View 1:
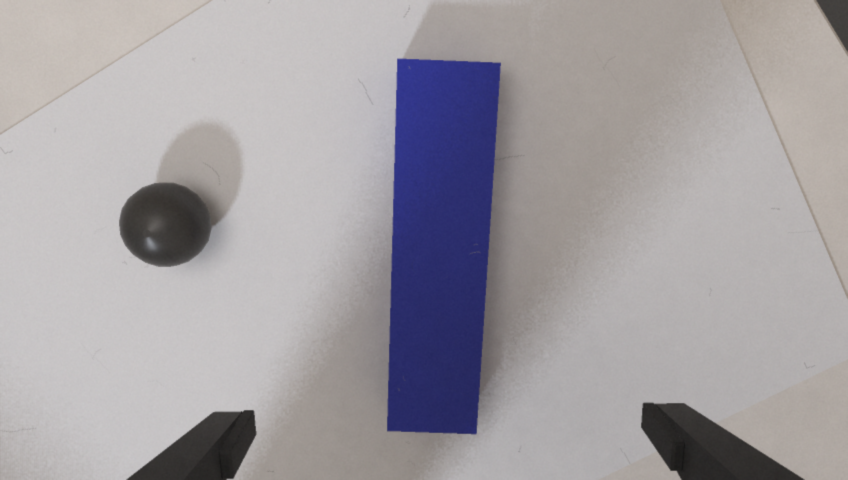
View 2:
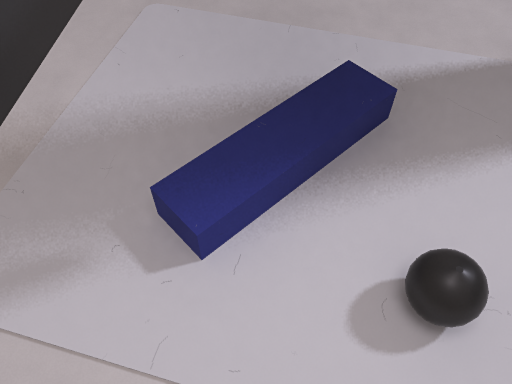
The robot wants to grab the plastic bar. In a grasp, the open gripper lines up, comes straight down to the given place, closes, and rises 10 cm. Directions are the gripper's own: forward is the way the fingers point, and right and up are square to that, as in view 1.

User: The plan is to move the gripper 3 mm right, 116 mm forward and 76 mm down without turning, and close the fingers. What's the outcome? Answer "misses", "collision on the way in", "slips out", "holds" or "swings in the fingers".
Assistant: misses
